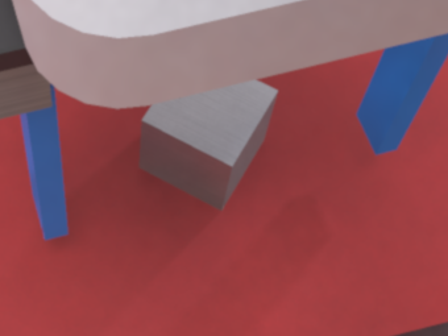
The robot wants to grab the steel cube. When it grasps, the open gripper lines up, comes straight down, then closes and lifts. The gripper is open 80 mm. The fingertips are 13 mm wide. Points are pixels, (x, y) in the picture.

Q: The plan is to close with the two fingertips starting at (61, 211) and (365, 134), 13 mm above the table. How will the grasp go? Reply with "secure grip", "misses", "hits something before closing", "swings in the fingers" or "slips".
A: slips
